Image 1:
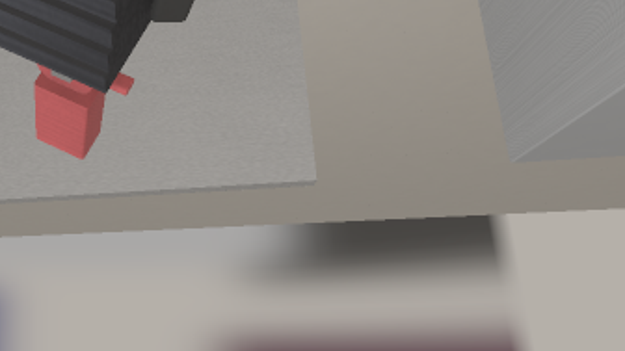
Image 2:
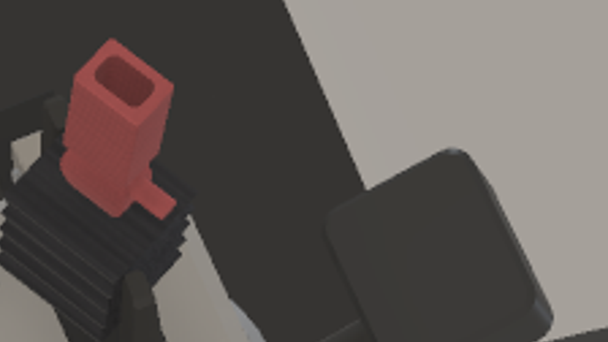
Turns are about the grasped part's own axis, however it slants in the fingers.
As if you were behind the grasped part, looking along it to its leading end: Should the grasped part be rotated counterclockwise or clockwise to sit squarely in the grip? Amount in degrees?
Counterclockwise, 28°

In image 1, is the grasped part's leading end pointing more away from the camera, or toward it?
Away

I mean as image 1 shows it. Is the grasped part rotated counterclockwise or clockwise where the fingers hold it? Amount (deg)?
Clockwise, 28°

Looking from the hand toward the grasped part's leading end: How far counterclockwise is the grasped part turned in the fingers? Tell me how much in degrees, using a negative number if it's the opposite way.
-28
